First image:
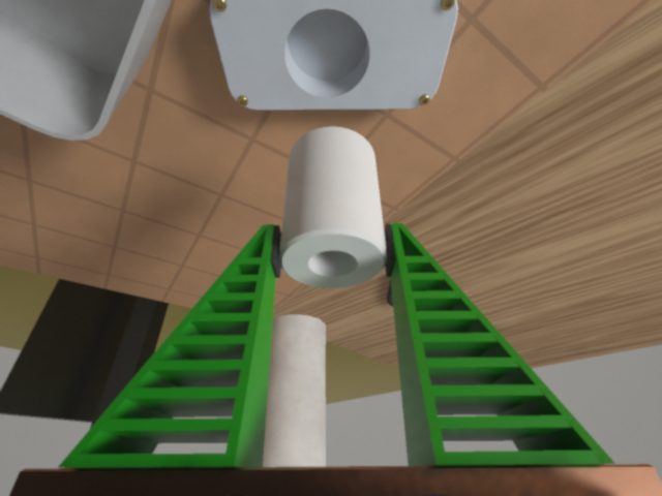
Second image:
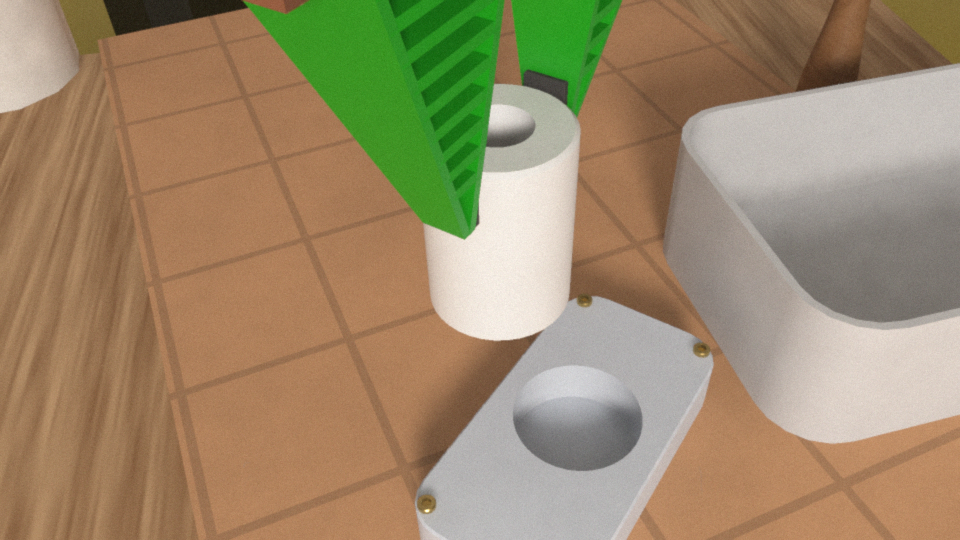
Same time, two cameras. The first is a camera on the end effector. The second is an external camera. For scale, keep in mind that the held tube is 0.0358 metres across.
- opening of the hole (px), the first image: x=327, y=57
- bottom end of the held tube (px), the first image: x=332, y=163
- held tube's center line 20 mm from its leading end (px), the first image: x=332, y=199
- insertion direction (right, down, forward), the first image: [-0.01, -0.82, 0.57]
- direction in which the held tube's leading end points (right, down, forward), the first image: [0.00, -0.82, 0.57]
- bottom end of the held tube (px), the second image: x=499, y=288
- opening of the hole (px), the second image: x=577, y=415
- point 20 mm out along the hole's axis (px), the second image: x=581, y=369
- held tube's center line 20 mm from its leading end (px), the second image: x=498, y=229
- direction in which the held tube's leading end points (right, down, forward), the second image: [0.03, 0.72, 0.70]
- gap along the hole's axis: 38.9 mm
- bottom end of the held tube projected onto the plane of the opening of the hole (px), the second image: x=500, y=383
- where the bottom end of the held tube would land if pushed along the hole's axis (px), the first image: x=331, y=109
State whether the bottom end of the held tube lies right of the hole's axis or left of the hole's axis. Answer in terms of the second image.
left
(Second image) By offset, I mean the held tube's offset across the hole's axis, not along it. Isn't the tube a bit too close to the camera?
No
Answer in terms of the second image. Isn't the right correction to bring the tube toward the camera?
Yes
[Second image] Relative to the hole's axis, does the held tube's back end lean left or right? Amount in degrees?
0.0 degrees
